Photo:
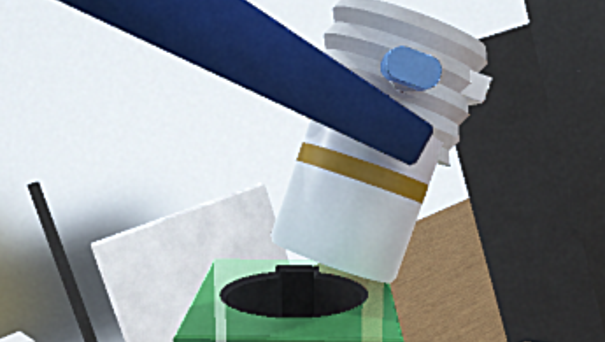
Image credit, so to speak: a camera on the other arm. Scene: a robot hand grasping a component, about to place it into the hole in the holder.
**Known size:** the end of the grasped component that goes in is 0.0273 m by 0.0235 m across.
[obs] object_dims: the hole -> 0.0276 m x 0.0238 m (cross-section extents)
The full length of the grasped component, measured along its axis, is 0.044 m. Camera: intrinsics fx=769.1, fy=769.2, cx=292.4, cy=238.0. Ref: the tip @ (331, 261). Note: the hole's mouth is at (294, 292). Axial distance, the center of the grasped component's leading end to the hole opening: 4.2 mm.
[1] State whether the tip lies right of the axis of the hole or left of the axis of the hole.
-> Right
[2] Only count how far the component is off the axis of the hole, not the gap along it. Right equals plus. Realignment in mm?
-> -6.5 mm
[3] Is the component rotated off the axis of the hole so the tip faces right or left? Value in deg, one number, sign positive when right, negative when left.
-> -19
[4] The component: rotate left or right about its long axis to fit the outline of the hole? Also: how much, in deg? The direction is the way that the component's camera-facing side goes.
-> Left, 6 degrees
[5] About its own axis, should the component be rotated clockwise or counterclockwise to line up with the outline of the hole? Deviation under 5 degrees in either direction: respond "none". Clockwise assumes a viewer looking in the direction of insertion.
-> Clockwise
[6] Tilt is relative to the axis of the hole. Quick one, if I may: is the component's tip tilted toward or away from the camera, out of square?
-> Toward
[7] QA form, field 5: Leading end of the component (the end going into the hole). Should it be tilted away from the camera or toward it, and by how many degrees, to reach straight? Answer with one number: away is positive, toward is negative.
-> 11°
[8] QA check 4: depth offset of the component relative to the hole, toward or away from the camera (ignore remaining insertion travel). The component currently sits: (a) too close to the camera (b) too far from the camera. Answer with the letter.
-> b
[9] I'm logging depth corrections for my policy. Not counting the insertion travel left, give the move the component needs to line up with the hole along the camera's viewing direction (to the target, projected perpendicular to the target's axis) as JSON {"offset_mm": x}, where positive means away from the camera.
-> {"offset_mm": -5.0}
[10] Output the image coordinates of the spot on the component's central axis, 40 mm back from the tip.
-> (407, 45)
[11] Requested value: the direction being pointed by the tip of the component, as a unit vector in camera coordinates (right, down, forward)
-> [-0.33, 0.94, 0.07]
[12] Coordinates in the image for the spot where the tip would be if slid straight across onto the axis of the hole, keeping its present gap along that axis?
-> (293, 269)
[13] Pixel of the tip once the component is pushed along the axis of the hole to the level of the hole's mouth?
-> (331, 283)
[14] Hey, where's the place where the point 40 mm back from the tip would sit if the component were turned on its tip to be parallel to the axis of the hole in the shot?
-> (333, 28)
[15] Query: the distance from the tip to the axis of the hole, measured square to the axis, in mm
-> 8.2 mm
